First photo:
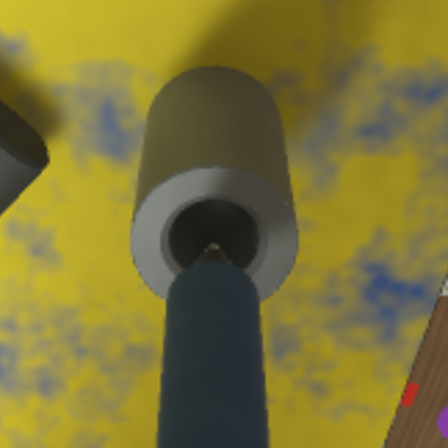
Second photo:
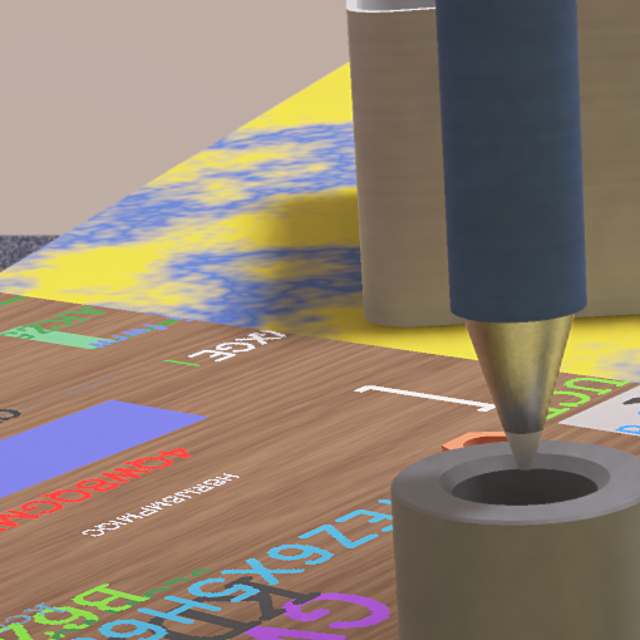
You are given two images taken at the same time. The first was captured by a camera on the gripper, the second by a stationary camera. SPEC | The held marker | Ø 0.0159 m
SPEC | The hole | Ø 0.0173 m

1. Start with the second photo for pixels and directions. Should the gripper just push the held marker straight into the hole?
Yes. It's lined up and straight, so guide it straight in.
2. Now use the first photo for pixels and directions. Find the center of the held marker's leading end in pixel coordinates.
(213, 247)
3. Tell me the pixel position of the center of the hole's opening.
(214, 243)
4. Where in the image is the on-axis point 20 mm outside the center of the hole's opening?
(214, 298)
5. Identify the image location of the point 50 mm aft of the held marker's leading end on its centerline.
(213, 406)
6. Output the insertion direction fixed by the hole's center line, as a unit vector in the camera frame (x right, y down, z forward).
[0.00, -0.50, 0.86]
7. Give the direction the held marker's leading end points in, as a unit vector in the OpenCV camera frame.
[0.00, -0.50, 0.86]
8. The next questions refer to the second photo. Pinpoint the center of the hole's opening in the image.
(523, 478)
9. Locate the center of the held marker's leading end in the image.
(525, 468)
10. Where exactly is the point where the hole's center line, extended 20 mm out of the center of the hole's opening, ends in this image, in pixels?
(517, 317)
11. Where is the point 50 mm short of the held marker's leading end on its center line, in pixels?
(507, 52)
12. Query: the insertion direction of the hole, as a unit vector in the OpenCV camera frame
[0.09, 0.96, 0.26]
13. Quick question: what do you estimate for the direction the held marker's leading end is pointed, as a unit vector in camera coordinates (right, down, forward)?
[0.09, 0.96, 0.26]
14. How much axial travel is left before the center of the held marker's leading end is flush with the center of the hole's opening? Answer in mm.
1.3 mm
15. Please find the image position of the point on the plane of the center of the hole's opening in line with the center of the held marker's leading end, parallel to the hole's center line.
(525, 478)
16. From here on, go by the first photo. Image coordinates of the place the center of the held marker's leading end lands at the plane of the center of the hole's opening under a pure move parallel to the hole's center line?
(213, 243)
